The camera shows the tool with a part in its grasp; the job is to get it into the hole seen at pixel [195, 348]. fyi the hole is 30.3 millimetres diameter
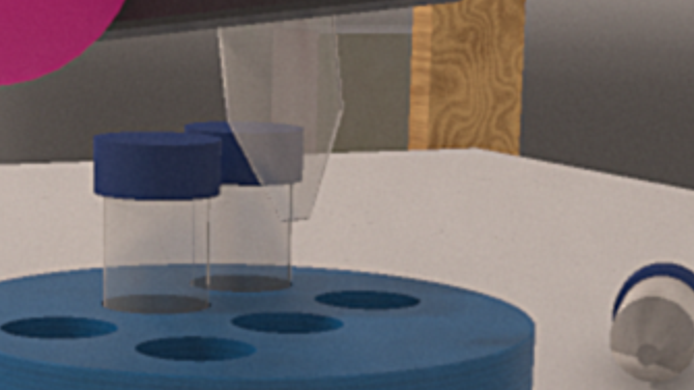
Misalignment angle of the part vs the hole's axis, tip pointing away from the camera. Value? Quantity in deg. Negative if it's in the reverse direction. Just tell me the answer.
-5
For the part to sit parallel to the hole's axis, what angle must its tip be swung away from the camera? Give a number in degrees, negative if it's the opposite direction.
5
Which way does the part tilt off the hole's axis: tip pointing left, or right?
Right
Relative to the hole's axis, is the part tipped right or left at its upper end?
Left
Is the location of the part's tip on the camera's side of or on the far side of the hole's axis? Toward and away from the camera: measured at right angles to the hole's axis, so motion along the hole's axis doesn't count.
Far side
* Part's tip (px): (295, 219)
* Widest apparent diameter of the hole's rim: 122 px
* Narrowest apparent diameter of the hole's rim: 25 px
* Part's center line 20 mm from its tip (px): (287, 139)
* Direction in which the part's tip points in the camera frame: [0.10, 0.99, 0.13]
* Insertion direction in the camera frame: [-0.03, 0.98, 0.21]
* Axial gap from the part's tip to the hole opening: 30.9 mm
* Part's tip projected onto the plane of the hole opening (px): (292, 341)
